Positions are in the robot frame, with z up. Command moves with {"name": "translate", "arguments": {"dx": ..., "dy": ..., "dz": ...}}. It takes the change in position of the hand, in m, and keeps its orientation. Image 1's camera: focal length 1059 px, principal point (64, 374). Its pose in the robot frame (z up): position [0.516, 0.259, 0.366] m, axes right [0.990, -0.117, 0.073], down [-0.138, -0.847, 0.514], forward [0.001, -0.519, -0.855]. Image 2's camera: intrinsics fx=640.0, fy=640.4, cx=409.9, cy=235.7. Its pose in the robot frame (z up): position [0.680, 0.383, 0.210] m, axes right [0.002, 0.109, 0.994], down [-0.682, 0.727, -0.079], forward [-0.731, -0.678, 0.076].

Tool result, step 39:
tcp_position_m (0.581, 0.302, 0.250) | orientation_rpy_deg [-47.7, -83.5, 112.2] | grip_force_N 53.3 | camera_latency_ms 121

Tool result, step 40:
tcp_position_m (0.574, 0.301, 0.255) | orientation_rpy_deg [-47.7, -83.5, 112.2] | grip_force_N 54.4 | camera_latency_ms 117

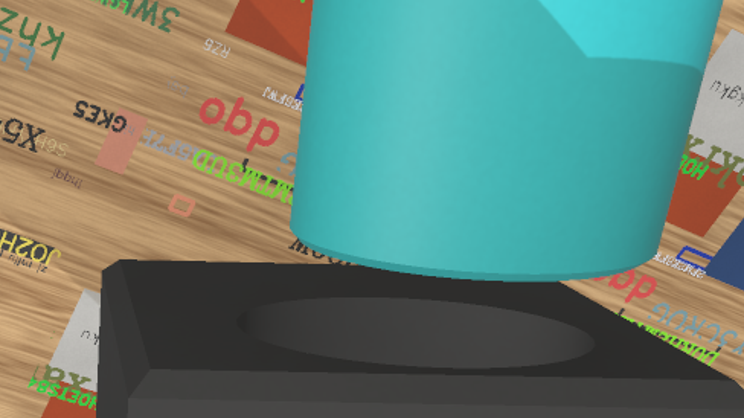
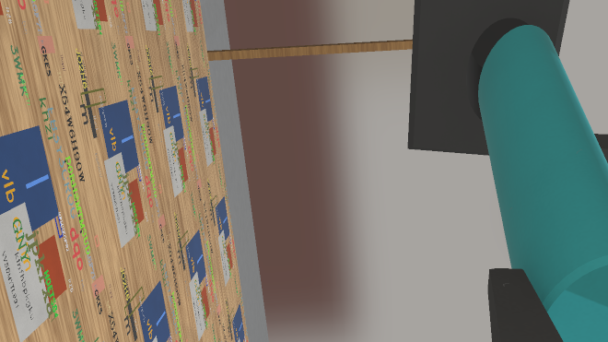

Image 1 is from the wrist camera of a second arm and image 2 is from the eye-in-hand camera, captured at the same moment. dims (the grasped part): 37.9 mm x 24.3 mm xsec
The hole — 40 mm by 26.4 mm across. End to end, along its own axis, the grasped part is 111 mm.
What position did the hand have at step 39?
(0.581, 0.302, 0.250)

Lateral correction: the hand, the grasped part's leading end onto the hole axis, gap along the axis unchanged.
{"name": "translate", "arguments": {"dx": -0.003, "dy": 0.000, "dz": -0.003}}

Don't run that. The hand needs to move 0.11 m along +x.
{"name": "translate", "arguments": {"dx": 0.110, "dy": 0.000, "dz": 0.000}}
